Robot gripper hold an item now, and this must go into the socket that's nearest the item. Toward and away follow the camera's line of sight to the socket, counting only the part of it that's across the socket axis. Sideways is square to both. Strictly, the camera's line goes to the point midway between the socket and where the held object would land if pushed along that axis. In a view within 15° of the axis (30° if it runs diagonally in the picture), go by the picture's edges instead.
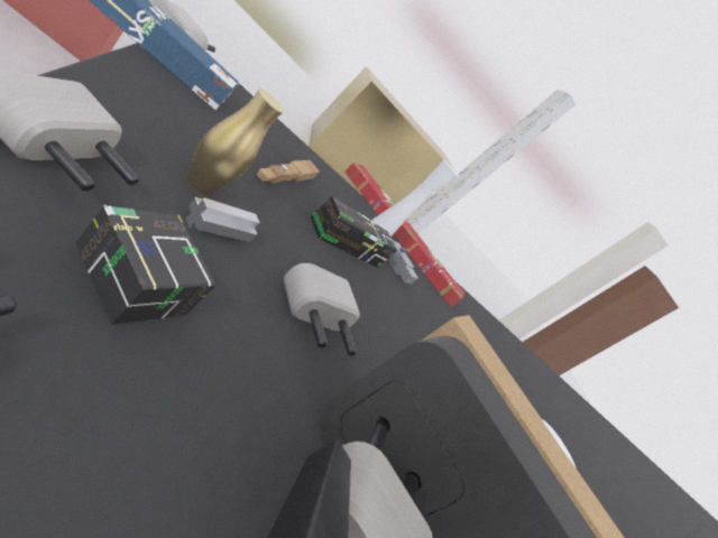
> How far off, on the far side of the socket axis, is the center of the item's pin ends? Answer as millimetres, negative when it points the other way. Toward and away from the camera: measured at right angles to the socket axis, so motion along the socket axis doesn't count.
-2.3

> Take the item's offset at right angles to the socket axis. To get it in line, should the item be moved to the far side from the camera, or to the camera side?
To the far side from the camera, 2.3 mm.

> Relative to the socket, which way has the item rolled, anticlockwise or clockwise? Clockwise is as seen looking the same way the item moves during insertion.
Clockwise

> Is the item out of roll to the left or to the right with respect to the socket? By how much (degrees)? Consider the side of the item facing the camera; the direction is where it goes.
9.0 deg right

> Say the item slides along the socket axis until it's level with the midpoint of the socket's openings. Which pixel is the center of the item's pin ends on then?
[402, 450]

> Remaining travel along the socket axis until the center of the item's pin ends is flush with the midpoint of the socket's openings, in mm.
4.0 mm

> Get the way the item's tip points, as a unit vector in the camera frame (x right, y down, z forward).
[0.30, -0.22, 0.93]

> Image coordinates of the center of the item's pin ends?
[396, 454]

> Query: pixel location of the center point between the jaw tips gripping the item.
[375, 527]

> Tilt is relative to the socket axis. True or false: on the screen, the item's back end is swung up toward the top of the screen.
False

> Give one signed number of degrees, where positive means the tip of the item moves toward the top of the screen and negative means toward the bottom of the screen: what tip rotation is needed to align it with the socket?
-20.0

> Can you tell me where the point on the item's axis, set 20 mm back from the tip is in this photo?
[380, 501]

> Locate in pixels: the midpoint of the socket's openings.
[396, 453]
